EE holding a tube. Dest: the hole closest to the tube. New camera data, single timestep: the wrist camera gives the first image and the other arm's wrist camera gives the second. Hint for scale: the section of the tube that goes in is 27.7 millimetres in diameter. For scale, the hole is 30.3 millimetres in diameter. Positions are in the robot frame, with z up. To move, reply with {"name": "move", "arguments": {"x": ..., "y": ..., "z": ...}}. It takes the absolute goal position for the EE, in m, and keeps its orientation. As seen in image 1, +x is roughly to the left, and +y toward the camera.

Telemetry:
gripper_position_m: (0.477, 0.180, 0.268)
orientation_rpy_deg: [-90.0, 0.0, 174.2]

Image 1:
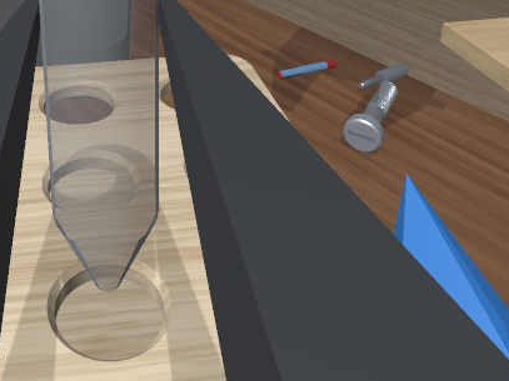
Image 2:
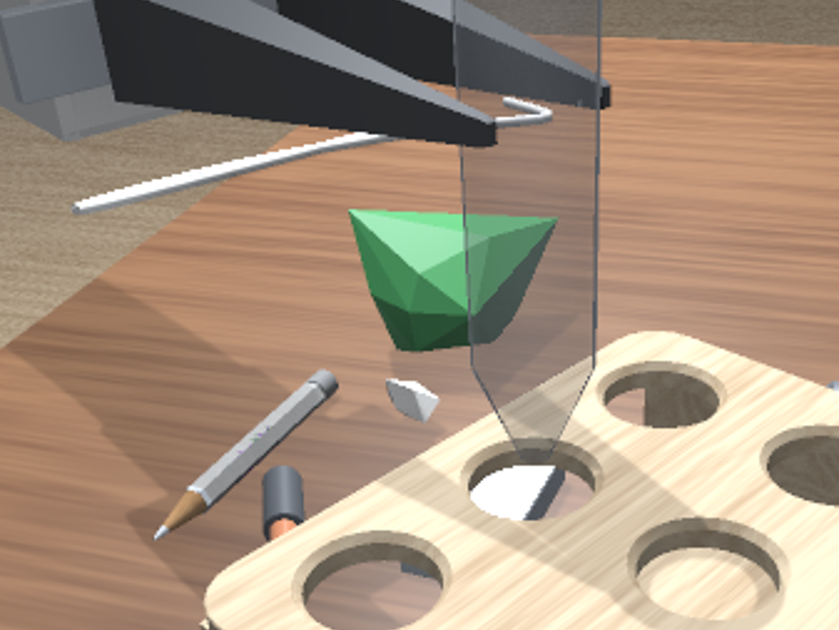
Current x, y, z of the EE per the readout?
(0.477, 0.180, 0.268)
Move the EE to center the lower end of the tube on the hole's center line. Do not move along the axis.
{"name": "move", "arguments": {"x": 0.477, "y": 0.181, "z": 0.268}}
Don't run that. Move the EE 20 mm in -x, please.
{"name": "move", "arguments": {"x": 0.457, "y": 0.180, "z": 0.268}}
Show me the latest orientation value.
[-90.0, 0.0, 174.2]
